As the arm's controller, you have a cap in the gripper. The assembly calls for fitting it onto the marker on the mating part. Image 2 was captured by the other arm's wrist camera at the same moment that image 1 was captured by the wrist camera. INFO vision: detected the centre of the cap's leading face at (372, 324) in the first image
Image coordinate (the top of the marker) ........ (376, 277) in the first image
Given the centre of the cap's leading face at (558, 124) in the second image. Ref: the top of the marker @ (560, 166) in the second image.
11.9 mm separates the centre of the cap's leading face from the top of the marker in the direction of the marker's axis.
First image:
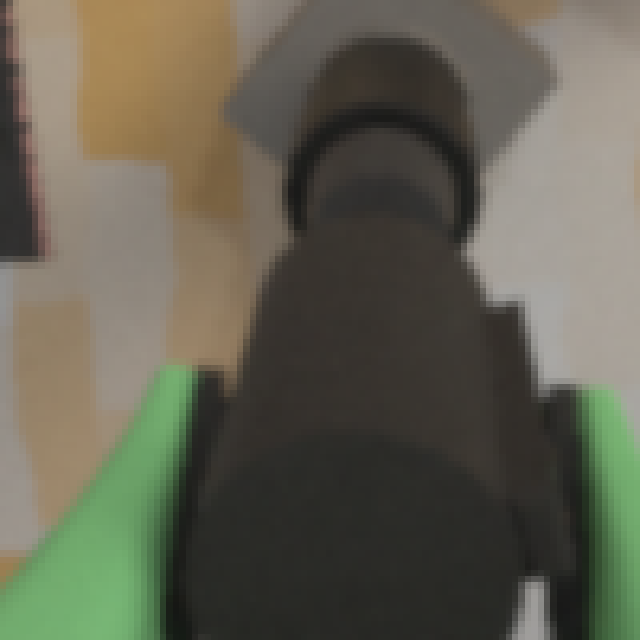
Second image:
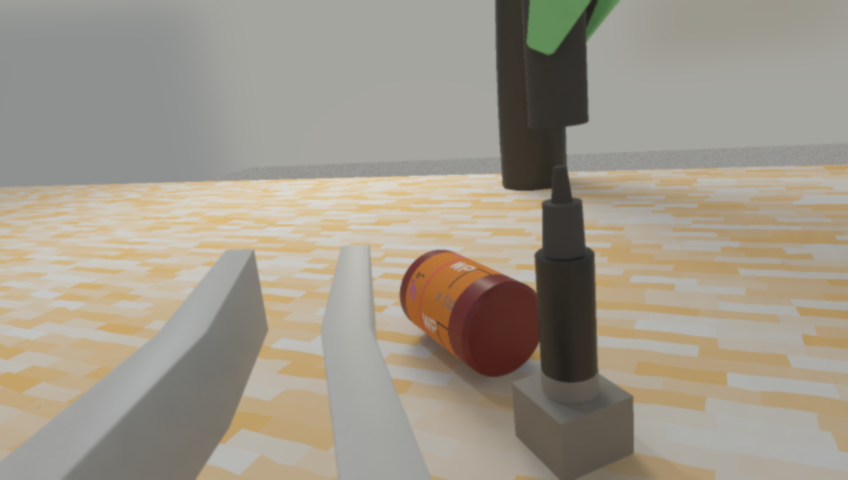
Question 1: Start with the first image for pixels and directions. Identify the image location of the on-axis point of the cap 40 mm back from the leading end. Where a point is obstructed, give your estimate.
(356, 554)

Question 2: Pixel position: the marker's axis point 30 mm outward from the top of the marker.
(366, 410)

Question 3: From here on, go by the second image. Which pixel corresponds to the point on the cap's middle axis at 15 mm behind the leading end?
(556, 69)

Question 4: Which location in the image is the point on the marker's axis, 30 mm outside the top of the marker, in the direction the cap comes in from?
(555, 57)

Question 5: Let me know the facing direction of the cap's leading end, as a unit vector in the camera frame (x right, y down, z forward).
[0.11, 0.96, 0.27]

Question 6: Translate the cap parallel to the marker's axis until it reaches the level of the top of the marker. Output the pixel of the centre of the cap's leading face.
(560, 166)

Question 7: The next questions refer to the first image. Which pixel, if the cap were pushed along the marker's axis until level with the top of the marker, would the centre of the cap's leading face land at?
(376, 277)
